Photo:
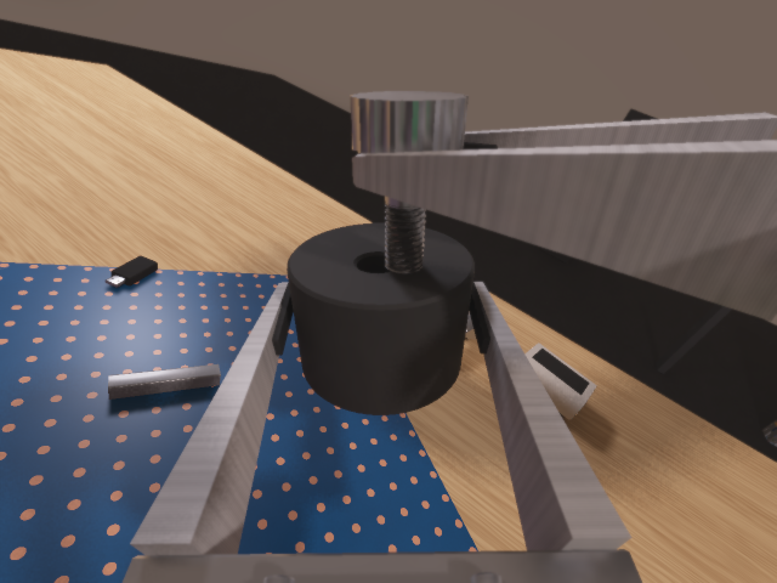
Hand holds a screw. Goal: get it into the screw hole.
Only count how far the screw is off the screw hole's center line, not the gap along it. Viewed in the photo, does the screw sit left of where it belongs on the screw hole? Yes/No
No
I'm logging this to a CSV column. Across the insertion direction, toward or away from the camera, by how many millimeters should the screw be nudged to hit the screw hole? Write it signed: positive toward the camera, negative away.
-3.1
